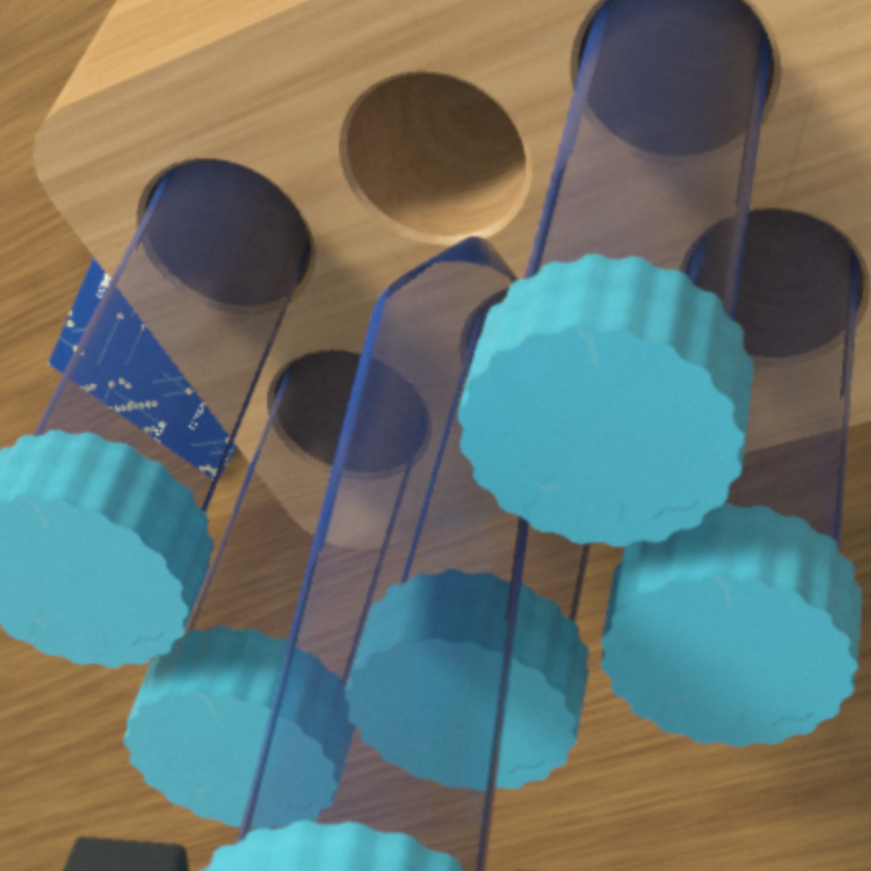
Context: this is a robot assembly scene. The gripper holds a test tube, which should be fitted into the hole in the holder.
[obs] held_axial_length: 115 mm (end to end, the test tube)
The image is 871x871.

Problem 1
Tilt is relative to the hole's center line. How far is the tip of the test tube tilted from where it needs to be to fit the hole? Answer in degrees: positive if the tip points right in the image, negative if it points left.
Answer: -3°
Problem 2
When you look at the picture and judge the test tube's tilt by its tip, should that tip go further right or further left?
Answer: The tip should go further right.
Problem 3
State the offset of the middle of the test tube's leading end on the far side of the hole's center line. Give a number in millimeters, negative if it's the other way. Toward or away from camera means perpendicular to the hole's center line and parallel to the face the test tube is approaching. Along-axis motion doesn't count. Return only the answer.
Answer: +5.8
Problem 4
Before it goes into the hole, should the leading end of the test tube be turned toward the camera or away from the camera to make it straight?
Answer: toward
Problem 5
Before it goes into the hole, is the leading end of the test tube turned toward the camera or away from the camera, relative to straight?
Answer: away
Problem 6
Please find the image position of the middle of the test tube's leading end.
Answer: (475, 255)
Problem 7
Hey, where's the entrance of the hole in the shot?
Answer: (434, 162)
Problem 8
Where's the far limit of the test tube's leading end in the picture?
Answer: (469, 273)
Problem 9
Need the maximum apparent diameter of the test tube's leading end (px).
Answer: 43 px
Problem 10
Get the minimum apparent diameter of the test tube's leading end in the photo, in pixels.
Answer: 38 px
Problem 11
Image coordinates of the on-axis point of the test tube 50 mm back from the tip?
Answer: (427, 508)
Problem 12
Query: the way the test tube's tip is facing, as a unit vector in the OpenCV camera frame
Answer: [0.10, -0.72, 0.69]
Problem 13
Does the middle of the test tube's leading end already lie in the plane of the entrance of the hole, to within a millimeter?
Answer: no
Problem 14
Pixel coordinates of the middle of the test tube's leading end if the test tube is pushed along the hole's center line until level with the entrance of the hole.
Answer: (485, 221)
